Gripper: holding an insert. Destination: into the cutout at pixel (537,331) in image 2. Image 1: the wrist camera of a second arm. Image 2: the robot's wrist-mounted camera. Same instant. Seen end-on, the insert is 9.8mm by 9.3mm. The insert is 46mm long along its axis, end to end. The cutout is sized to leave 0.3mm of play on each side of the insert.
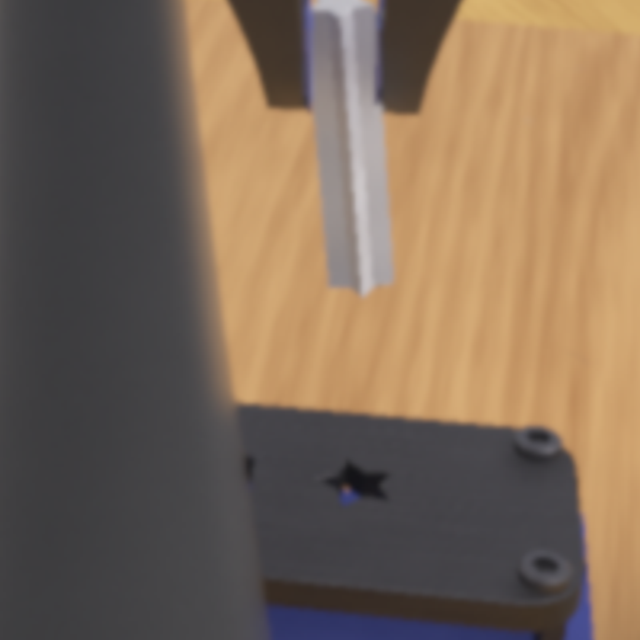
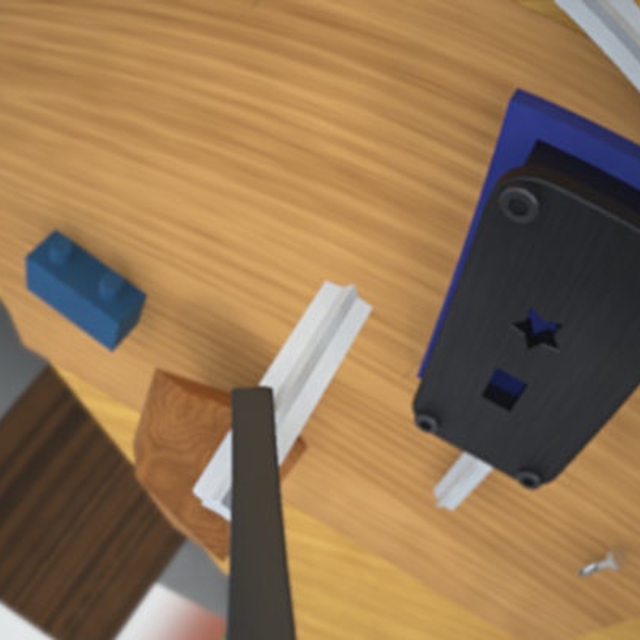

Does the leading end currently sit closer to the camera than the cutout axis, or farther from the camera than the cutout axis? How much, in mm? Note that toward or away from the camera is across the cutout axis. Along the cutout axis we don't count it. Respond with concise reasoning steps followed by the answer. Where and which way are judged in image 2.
Image 2: leading end at (347, 297), cutout at (537, 331)
Image 1: leading end at (360, 280), cutout at (357, 482)
Let g be the gap along the axis, d the offset away from image 2's camera, and s the offset to the right in image 2
s ≈ -34.0 mm
In image 2 it looks 7.2 mm out along the axis: 0.69 g + 0.71 d + 0.15 s = 7.2
In image 1 it looks -1.6 mm across the axis (right is positive): -0.99 d - 0.11 s = -1.6
Solving: g = 12.3 mm, d = 5.4 mm
=> farther, 5.4 mm
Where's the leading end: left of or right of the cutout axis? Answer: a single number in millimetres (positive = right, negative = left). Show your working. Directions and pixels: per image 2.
Leading end at (347, 297), cutout at (537, 331)
Gap along the axis ≈ 12.4 mm
Pushed straight in, it lands at (375, 259)
Its miss has a component of 178.7 px left
Scale that way ≈ 5.26 px/mm
Offset = 178.7 / 5.26 = 34.0 mm
=> -34.0
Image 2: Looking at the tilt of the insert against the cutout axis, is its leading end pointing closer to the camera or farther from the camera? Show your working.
Leading end at (347, 297)
30 mm back along its center line: (268, 426)
If it were straight, that would be at (263, 413)
The difference has a component of 10.3 px farther from the camera
At about 2.93 px/mm, that's 10.3 / 2.93 = 3.5 mm
Its rear end leans asin(3.5 / 30) = 7° that way, so its leading end points closer to the camera
=> closer
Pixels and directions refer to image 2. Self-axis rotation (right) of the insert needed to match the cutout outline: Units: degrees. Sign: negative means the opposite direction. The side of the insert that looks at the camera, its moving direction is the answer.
+24
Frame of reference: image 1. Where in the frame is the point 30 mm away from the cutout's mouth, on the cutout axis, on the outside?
(370, 298)
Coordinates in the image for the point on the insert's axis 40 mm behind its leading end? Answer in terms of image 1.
(342, 41)
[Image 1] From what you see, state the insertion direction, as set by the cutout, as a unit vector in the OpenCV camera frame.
[0.02, 0.88, 0.48]
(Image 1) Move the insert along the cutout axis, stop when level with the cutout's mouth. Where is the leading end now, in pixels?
(356, 349)
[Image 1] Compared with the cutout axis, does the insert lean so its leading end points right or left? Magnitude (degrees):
right, 7°
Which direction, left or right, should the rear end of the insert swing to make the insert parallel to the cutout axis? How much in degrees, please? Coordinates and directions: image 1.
right, 7°
